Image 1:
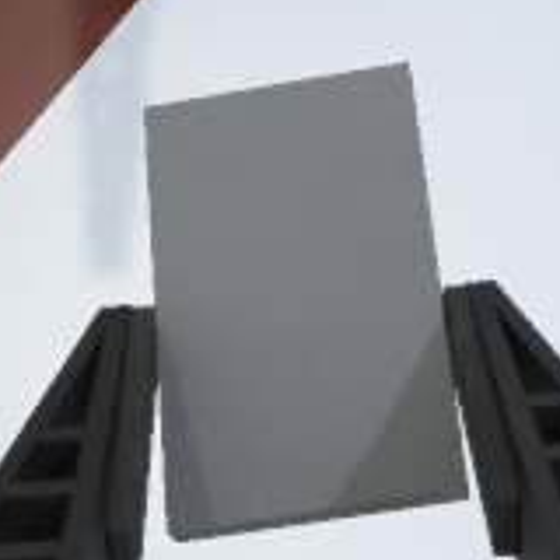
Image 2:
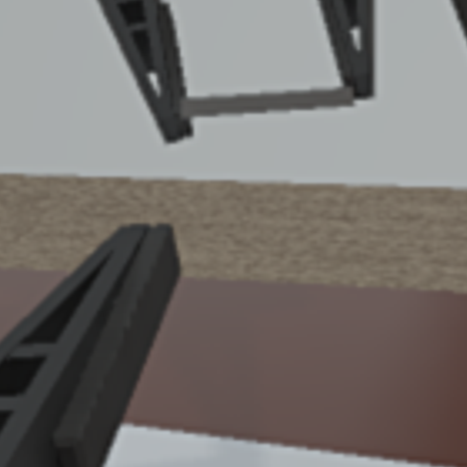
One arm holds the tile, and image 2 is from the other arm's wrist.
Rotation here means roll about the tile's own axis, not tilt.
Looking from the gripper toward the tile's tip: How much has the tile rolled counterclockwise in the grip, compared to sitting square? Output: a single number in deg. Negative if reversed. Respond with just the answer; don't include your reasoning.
9
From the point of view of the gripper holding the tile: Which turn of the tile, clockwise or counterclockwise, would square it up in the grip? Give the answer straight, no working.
Clockwise
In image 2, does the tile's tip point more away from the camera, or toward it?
Toward
